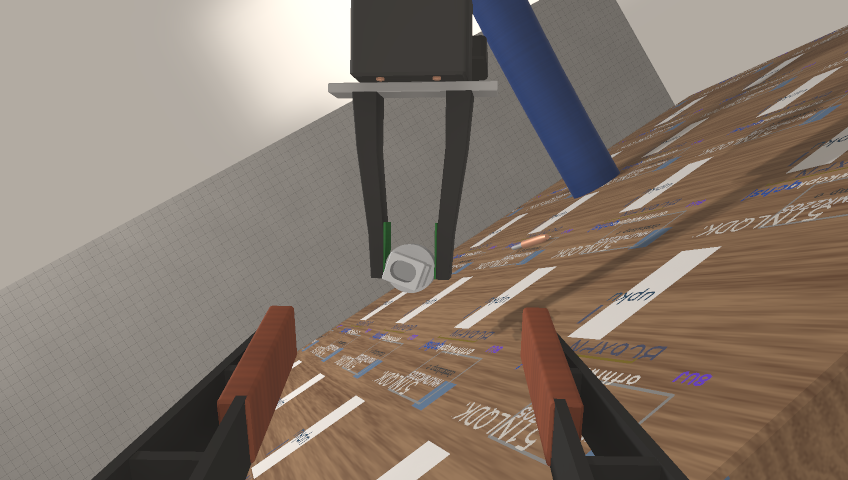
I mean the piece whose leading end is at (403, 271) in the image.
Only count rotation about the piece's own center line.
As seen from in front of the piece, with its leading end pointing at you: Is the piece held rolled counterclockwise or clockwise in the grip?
Clockwise

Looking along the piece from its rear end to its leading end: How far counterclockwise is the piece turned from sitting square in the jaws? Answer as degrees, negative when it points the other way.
+19

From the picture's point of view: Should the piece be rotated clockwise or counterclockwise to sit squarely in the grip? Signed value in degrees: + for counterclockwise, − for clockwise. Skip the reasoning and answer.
+19
